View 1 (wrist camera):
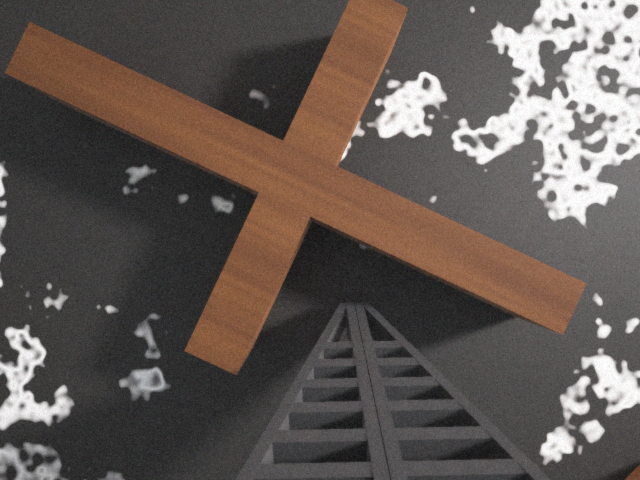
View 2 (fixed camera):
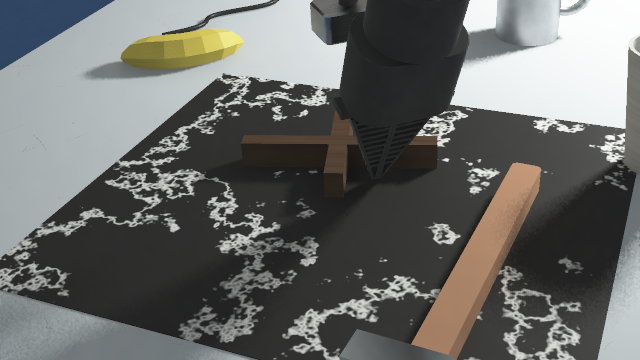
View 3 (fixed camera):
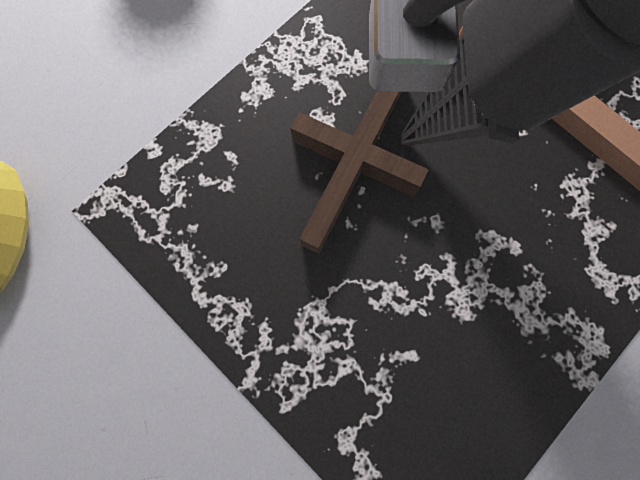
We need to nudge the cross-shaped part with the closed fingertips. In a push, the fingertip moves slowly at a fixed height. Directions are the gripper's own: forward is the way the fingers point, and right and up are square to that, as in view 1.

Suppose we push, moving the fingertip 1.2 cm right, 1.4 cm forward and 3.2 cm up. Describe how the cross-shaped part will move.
It slides, and turns counterclockwise by about 15° (seen from above).

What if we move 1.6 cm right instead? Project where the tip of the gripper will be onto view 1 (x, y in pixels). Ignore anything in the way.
(405, 309)

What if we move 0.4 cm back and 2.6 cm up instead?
(357, 236)
